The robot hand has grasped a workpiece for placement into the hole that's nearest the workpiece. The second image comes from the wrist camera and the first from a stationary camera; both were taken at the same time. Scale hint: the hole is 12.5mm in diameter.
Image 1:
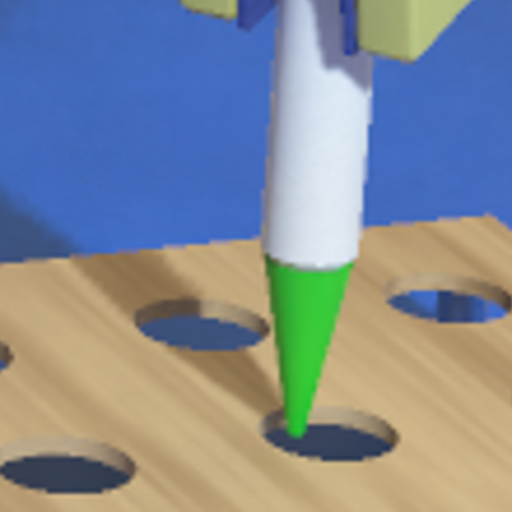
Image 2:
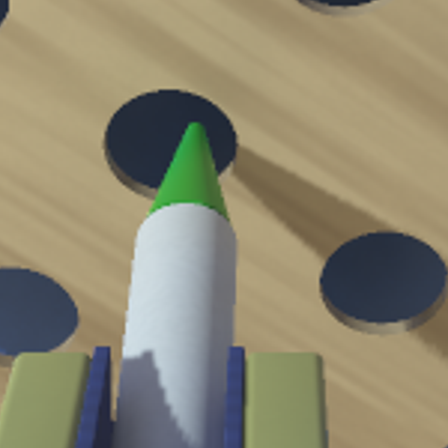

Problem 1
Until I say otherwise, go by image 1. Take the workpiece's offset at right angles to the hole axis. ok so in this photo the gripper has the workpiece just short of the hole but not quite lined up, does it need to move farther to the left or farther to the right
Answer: farther to the right
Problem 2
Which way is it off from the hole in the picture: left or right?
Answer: Left
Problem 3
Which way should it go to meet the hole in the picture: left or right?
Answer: Right
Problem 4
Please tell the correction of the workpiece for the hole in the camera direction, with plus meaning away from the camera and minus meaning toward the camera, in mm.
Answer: +1 mm
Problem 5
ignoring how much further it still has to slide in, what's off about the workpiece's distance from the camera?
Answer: it's too close
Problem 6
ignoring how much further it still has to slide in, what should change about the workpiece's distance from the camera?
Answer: make it farther
